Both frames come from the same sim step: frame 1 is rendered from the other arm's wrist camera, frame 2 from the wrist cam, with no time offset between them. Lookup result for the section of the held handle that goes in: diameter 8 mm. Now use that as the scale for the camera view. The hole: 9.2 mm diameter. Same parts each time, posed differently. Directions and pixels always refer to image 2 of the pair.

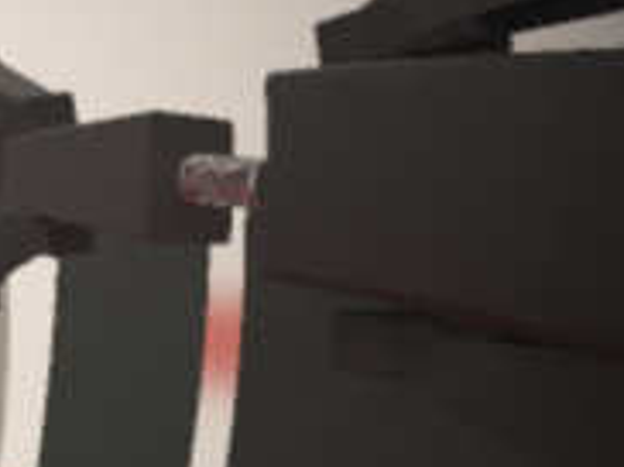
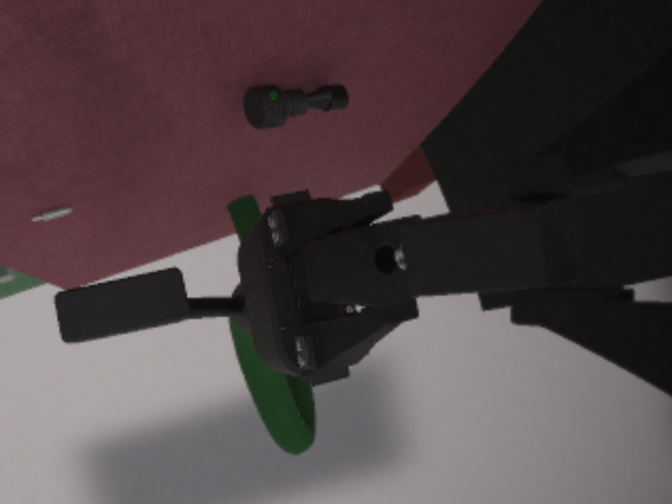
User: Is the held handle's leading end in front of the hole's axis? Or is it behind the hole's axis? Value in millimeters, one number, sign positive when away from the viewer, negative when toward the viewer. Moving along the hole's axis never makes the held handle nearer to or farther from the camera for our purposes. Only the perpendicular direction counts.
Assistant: 2
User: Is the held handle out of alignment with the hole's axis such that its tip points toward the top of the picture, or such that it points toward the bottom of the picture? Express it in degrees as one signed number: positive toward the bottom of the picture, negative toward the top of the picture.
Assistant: 0
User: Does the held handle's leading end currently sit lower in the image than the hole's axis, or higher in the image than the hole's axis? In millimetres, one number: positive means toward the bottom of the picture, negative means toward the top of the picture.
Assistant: 0

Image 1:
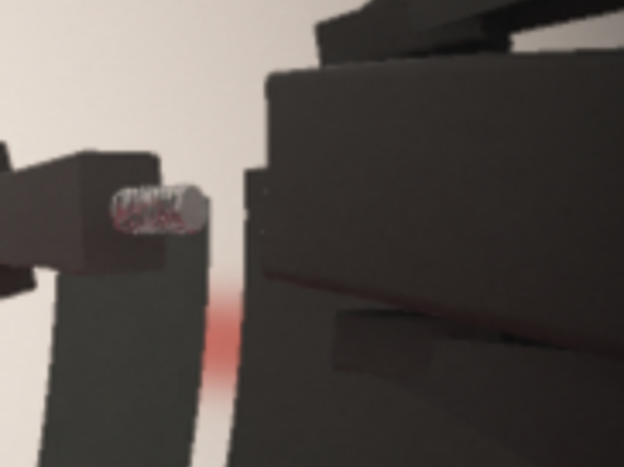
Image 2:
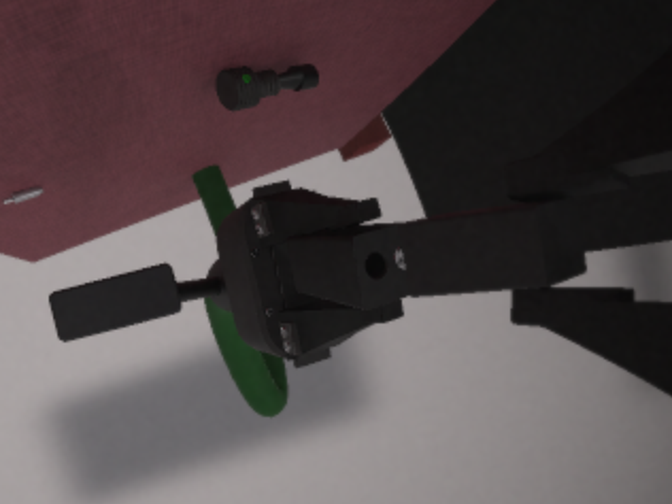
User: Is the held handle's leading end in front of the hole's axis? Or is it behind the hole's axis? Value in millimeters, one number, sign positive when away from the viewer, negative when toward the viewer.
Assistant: -3
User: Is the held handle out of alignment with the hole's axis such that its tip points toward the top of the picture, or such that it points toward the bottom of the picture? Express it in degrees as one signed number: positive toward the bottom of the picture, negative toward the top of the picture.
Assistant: 5
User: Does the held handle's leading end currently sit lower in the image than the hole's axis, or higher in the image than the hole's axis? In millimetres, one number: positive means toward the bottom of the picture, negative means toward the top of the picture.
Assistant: -3
